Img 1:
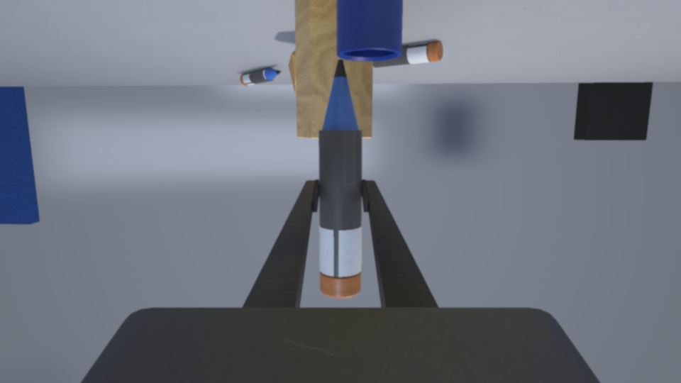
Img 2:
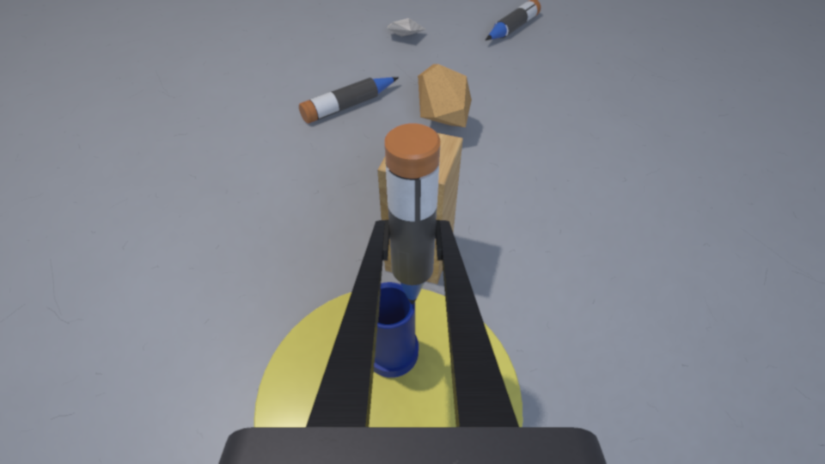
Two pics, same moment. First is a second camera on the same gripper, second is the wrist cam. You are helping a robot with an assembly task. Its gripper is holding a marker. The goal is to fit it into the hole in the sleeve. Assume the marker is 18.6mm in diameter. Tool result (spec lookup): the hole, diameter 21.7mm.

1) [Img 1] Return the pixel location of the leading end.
(340, 59)
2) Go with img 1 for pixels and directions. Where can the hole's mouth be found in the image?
(369, 55)
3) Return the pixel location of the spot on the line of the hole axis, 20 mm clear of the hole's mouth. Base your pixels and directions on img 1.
(368, 105)
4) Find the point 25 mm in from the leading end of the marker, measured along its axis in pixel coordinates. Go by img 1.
(340, 121)
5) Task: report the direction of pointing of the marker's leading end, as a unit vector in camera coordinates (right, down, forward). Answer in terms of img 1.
[0.00, -0.99, -0.15]
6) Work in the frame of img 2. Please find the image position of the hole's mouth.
(388, 304)
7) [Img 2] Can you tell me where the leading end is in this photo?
(412, 303)
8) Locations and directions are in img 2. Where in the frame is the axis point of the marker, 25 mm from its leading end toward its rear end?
(412, 273)
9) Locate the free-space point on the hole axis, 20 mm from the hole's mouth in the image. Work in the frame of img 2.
(386, 280)
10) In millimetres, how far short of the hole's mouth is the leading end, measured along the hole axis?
2 mm
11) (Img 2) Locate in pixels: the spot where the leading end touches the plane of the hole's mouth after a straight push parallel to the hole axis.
(412, 304)
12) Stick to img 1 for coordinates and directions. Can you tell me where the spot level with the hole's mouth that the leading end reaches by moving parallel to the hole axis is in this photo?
(340, 55)
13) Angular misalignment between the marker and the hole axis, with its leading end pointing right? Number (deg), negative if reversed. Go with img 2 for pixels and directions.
0
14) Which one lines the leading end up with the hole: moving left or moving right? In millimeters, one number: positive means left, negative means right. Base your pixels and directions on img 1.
-12
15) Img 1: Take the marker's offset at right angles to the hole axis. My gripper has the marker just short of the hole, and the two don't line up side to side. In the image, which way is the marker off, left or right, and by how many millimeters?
Left, 12 mm
